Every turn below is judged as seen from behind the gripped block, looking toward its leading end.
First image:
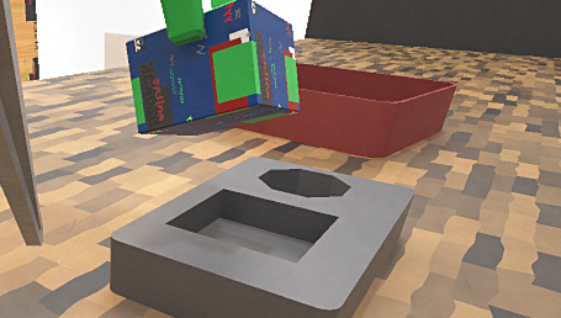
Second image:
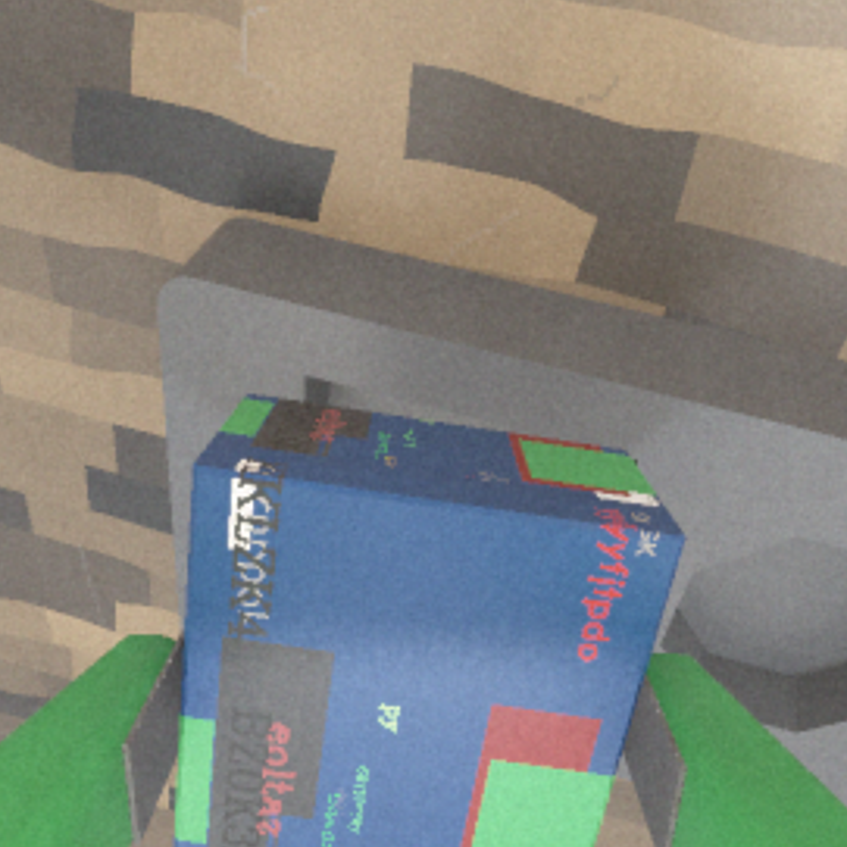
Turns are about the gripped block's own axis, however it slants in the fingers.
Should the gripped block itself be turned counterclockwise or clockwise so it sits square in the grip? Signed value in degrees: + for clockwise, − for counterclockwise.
-7
